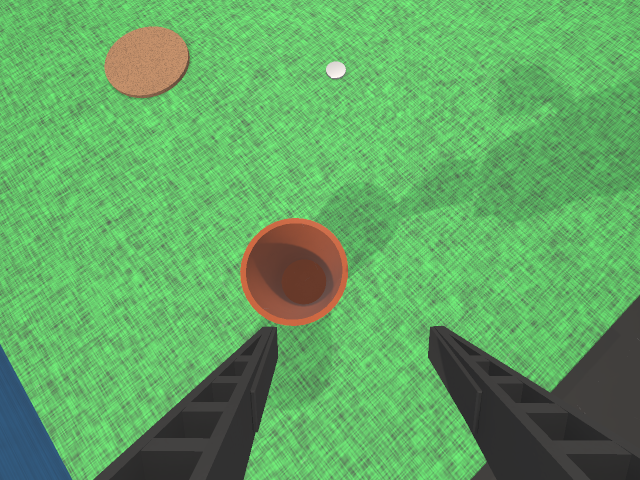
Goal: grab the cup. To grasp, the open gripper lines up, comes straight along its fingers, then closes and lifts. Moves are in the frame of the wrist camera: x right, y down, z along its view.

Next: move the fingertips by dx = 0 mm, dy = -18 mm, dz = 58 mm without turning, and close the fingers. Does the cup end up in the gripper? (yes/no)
no
